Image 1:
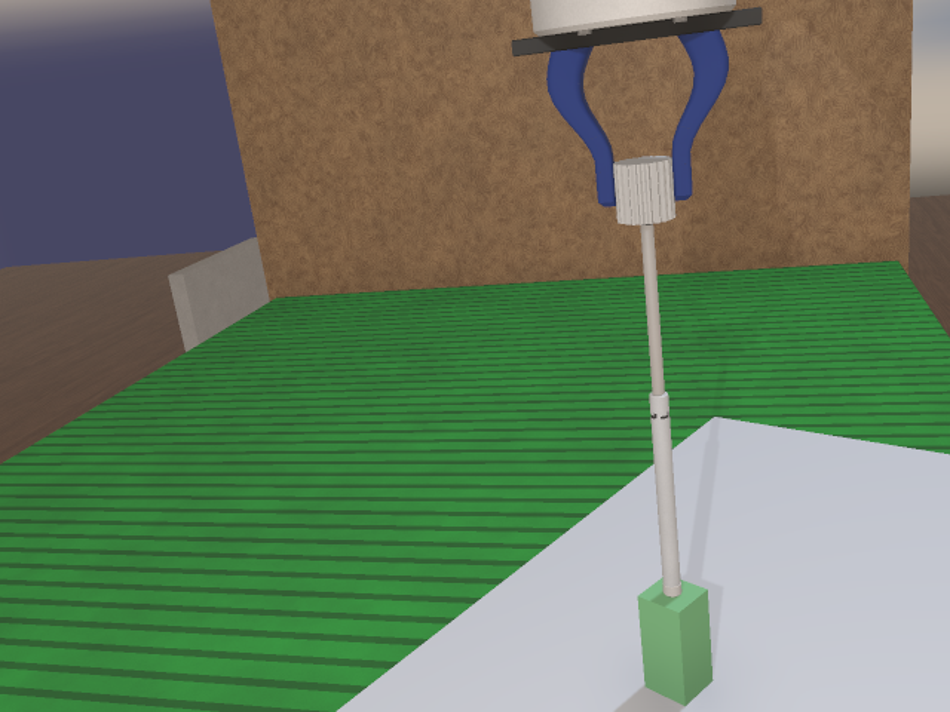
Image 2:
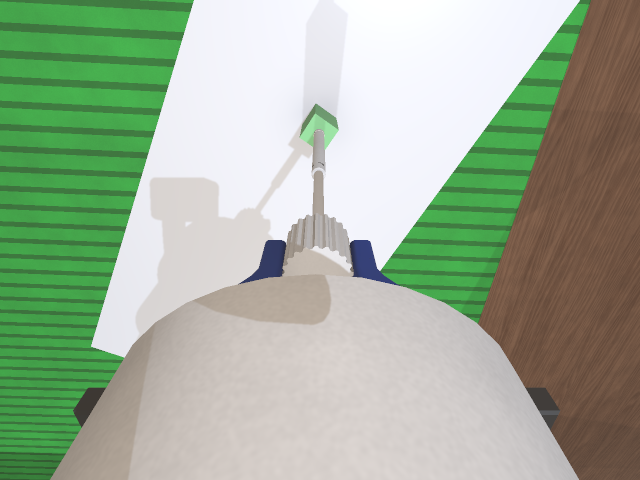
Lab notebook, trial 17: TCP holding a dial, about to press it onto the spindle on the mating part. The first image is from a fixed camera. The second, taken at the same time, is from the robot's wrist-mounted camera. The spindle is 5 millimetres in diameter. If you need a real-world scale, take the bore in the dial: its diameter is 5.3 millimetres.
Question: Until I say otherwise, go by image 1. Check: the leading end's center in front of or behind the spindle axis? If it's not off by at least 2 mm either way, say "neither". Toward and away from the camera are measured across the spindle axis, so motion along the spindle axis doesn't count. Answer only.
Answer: neither
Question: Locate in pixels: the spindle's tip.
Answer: (646, 224)
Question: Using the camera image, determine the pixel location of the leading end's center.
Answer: (646, 219)
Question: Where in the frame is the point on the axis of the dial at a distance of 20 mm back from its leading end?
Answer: (642, 167)
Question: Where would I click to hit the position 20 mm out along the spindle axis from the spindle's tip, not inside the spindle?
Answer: (643, 173)
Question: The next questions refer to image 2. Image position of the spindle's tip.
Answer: (318, 238)
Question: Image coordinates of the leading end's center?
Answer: (317, 241)
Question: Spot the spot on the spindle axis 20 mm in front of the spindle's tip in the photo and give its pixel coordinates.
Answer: (317, 268)
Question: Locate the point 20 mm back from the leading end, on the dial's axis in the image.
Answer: (317, 272)
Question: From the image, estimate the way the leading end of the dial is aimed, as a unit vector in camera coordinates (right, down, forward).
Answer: [0.00, -0.49, 0.87]
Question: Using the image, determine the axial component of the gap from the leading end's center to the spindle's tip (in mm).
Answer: 2.1 mm
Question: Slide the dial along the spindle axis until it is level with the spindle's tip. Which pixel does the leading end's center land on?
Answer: (318, 238)
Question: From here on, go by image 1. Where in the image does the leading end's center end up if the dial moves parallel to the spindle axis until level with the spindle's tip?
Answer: (646, 224)
